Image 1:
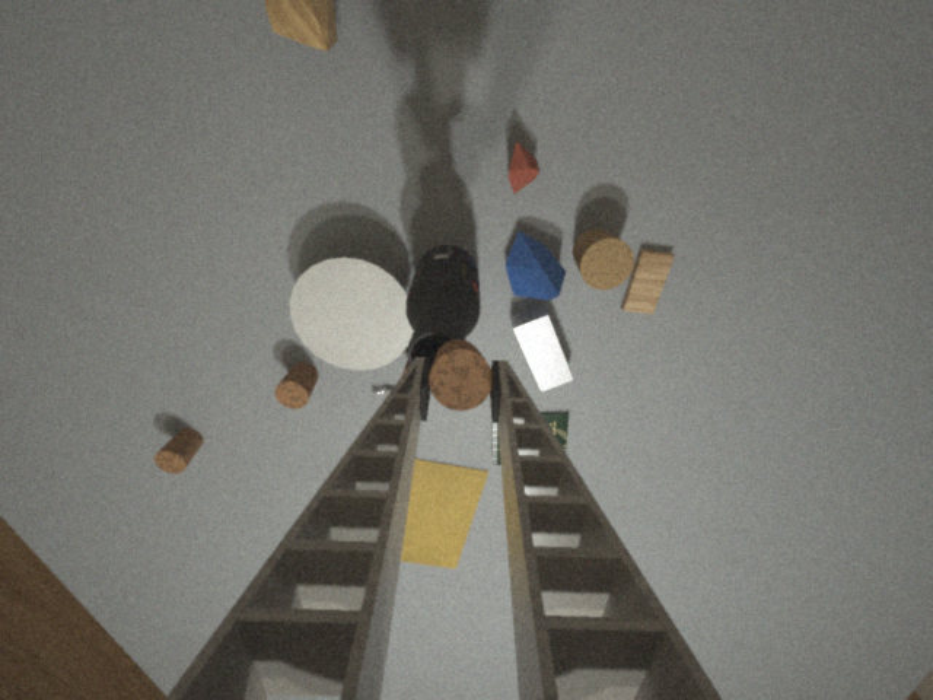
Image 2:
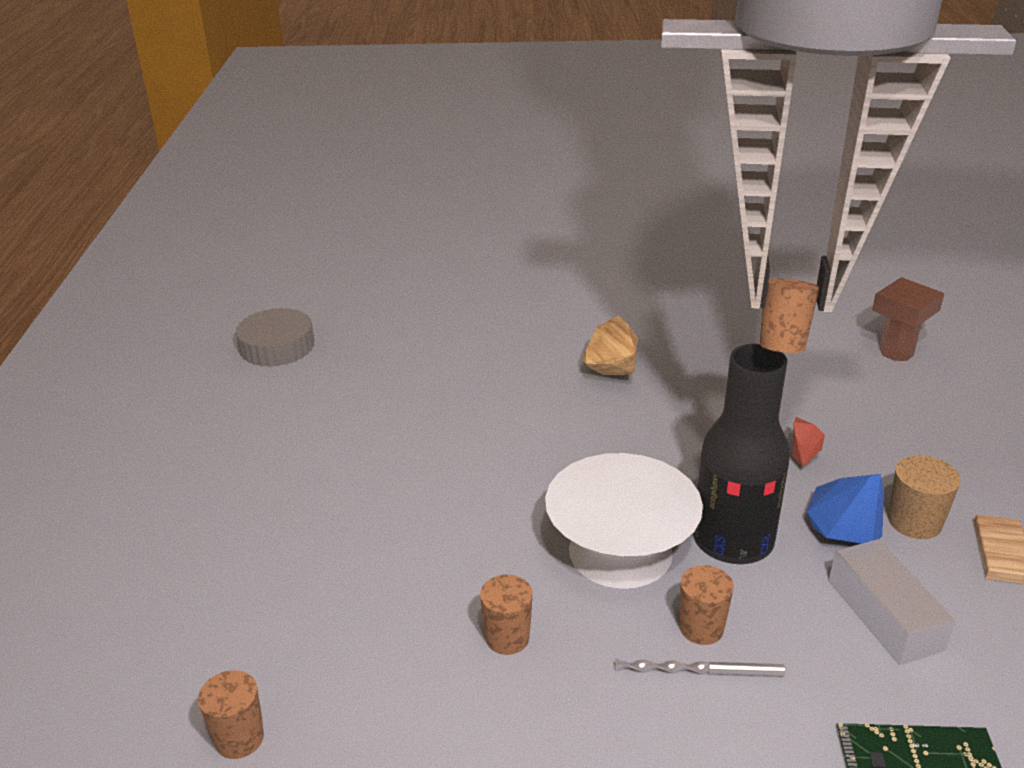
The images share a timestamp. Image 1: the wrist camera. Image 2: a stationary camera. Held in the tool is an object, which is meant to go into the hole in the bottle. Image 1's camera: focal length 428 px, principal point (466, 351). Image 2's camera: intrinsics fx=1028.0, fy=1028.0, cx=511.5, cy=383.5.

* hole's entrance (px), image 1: (436, 357)
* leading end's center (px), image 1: (458, 362)
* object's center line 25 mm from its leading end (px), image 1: (460, 377)
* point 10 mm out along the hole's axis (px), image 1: (435, 369)
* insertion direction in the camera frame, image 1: [0.01, -0.49, 0.87]
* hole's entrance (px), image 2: (758, 358)
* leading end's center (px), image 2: (782, 346)
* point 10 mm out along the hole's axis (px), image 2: (761, 340)
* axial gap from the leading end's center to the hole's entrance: 6.2 mm
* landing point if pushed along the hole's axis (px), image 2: (780, 358)
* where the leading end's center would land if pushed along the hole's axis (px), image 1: (458, 355)
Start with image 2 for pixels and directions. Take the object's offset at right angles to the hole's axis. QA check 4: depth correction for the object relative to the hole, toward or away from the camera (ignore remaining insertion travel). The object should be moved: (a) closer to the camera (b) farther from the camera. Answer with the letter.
a
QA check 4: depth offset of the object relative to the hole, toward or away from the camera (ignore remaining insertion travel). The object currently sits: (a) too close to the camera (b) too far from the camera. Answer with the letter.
b
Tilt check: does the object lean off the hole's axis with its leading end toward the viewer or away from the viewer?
toward
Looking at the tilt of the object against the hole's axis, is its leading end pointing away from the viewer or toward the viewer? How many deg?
toward, 18°
